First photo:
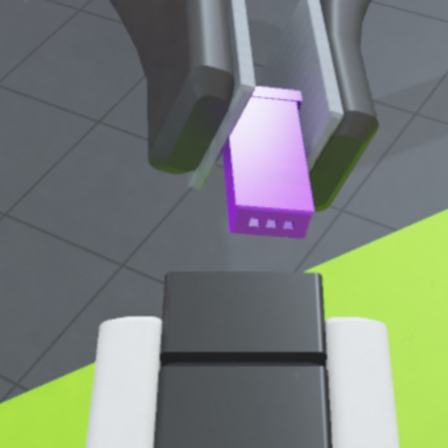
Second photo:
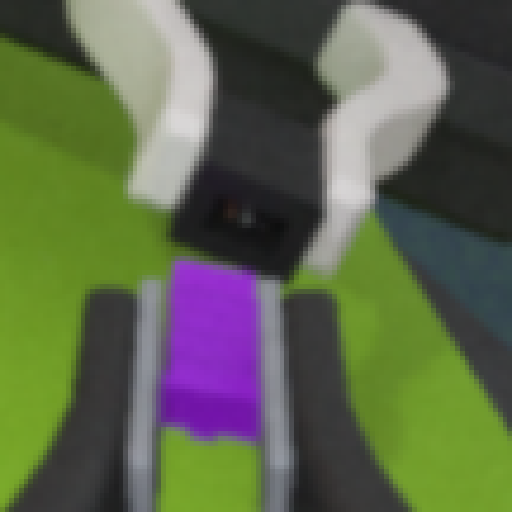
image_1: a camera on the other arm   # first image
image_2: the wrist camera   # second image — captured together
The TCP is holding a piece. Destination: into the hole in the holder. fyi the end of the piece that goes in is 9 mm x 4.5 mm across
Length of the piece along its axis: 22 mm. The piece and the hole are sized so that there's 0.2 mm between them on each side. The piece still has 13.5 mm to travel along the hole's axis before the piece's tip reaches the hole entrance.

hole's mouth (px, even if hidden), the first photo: (243, 308)
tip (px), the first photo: (271, 224)
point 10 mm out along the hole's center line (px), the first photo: (243, 237)
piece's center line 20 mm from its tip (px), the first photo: (258, 114)
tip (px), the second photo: (210, 282)
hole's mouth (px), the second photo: (246, 225)
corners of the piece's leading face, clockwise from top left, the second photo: (175, 257), (256, 273), (246, 307), (166, 291)
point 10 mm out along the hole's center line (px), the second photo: (244, 266)
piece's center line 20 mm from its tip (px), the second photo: (210, 397)
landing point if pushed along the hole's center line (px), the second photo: (216, 226)
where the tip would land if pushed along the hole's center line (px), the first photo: (273, 317)
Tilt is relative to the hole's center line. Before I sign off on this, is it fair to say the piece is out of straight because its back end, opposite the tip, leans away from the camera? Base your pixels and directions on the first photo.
Yes
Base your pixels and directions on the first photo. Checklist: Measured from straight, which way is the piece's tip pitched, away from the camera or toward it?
The tip is pitched 3° toward the camera.
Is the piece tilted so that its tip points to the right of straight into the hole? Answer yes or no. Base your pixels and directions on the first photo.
yes
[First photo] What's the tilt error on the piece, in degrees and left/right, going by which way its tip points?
4° right
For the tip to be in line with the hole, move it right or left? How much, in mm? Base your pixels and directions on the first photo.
left, 3.2 mm
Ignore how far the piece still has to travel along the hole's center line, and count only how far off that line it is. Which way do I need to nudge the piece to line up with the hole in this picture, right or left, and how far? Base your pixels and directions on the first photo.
Left, 3.2 mm
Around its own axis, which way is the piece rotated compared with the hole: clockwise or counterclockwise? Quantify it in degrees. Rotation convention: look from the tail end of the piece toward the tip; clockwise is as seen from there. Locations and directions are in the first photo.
counterclockwise, 10°
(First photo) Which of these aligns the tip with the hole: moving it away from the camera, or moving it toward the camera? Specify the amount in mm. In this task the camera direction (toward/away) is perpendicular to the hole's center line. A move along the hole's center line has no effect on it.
toward, 1.6 mm
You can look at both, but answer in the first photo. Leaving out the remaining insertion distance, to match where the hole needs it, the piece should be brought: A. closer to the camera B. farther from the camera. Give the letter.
A
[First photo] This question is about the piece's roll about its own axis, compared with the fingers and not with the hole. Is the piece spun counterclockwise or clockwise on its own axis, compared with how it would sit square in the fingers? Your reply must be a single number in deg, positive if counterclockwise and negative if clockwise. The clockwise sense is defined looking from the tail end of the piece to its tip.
-13
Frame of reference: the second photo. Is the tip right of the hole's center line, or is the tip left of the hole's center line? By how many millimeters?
left, 3.5 mm
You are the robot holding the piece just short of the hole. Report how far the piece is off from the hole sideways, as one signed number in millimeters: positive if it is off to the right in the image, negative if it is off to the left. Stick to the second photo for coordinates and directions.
-3.5 mm
